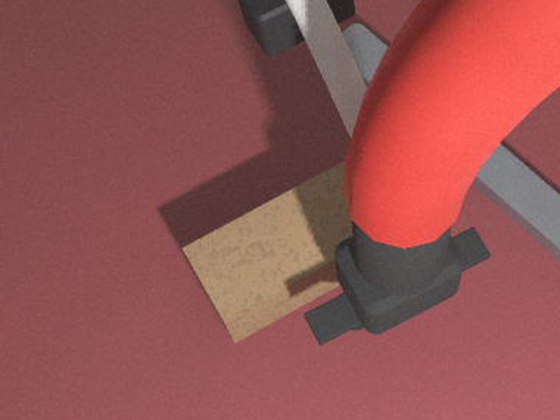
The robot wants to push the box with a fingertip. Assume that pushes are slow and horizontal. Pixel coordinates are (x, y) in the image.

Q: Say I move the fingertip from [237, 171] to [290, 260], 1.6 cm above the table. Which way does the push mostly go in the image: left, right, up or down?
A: down

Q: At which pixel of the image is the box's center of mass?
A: [288, 253]

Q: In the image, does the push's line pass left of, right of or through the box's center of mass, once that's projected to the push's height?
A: Through it

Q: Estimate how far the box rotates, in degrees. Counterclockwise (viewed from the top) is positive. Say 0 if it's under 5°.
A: 0
